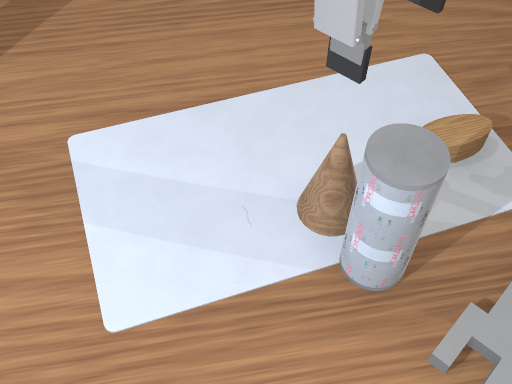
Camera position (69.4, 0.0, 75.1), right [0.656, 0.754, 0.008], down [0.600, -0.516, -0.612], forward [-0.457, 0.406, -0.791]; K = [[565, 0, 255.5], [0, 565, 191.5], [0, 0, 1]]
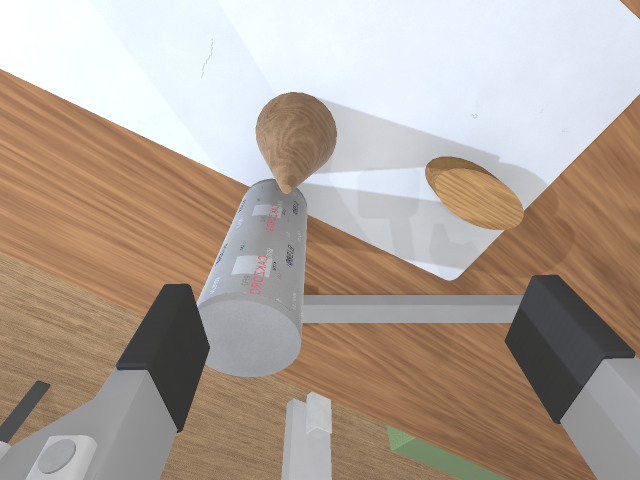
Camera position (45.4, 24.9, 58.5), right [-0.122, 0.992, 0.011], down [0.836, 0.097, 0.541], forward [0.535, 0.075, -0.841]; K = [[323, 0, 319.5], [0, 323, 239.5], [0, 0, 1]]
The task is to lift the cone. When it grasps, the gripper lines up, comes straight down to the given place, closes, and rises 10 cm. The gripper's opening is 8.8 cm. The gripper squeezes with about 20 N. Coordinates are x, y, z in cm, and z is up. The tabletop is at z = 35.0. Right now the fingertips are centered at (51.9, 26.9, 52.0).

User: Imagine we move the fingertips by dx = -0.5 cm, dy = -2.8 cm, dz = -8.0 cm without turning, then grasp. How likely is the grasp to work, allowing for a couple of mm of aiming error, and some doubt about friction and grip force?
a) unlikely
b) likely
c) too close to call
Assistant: c
